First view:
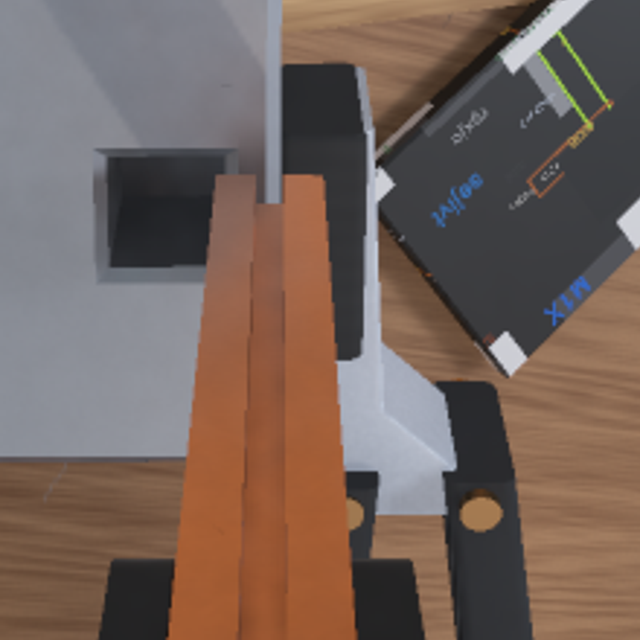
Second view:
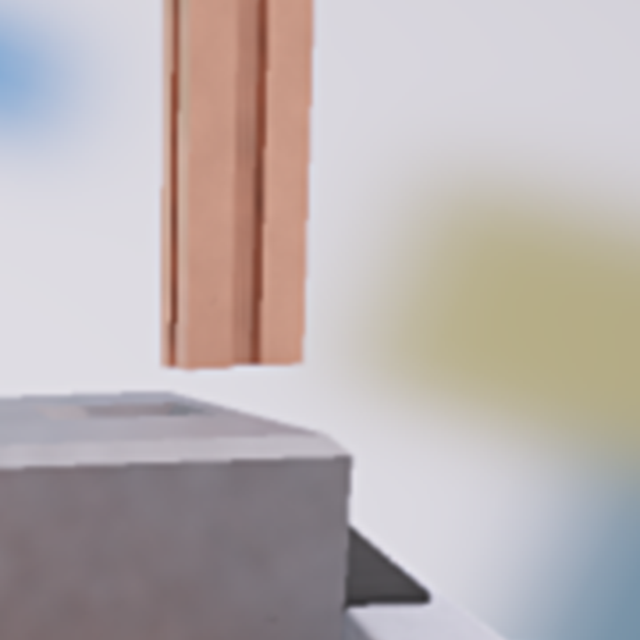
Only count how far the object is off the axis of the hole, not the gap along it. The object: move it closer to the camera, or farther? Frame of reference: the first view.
Farther

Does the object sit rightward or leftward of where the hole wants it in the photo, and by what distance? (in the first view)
Rightward, 10 mm
